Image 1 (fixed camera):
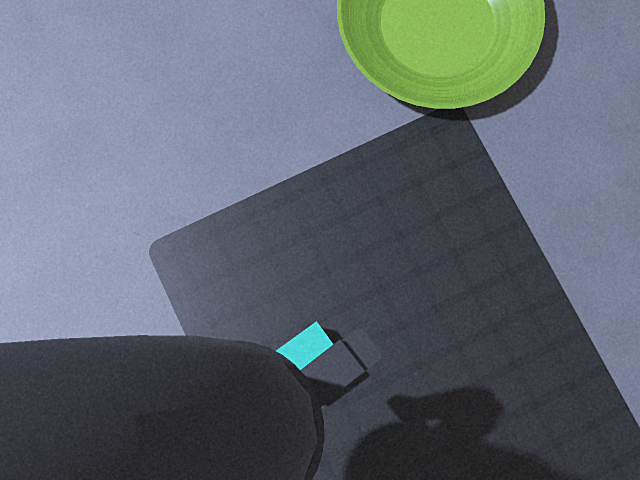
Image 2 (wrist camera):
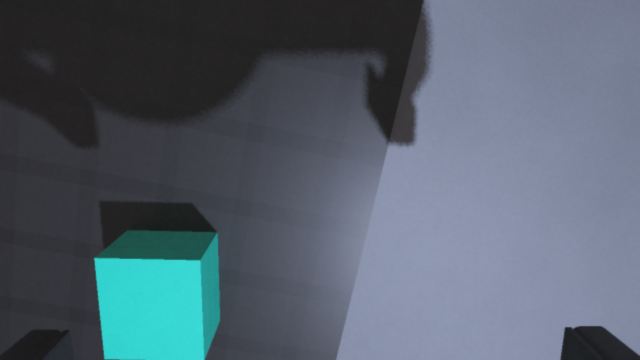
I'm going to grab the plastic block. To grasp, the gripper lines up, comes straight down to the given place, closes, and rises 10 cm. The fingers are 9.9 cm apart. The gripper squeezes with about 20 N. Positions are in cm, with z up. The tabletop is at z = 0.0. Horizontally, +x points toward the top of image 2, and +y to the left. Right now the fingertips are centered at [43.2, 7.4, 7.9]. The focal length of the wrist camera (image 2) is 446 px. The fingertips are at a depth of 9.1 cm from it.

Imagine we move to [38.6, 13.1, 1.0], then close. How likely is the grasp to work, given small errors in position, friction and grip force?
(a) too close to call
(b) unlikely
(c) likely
a
